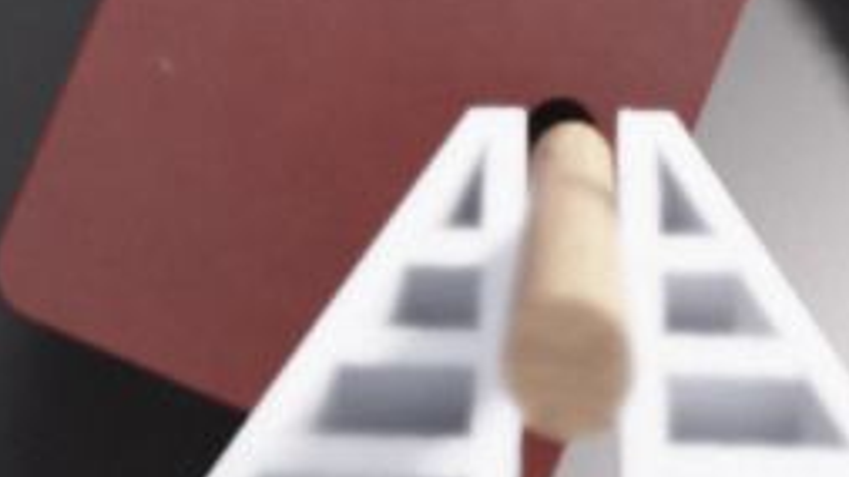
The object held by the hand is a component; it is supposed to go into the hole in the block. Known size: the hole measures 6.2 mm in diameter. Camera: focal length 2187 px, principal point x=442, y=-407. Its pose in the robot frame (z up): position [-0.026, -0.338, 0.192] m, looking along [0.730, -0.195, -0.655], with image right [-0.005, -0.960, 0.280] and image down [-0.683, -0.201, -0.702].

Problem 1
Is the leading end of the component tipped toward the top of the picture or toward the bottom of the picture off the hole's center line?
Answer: down
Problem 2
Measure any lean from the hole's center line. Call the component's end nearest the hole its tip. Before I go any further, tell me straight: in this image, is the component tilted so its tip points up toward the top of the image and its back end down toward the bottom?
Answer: No
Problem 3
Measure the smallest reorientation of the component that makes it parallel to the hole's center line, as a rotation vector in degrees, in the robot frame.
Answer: [3, -3, 4]
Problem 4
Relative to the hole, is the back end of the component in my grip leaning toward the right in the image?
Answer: No
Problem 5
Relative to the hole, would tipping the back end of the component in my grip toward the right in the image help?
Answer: Yes
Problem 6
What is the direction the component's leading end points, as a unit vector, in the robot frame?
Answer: [0.62, -0.28, -0.73]
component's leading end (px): x=571, y=163
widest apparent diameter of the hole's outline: 77 px
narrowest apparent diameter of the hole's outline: 75 px
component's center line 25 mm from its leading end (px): x=571, y=208
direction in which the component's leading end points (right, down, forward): [0.06, 0.14, 0.99]
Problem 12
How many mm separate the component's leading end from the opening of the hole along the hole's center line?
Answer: Hard to tell from nearly end-on: probably 0 to 19 mm. A side view would settle it.
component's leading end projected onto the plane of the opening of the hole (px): x=560, y=135
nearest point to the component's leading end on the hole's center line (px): x=571, y=163
